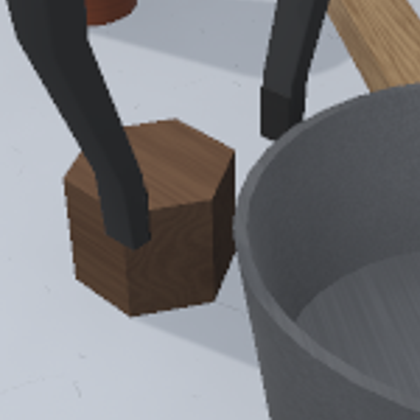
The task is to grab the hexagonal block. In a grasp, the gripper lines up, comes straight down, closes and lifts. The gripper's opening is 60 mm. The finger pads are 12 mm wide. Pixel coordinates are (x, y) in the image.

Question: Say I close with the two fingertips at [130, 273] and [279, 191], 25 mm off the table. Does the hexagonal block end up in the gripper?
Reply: No
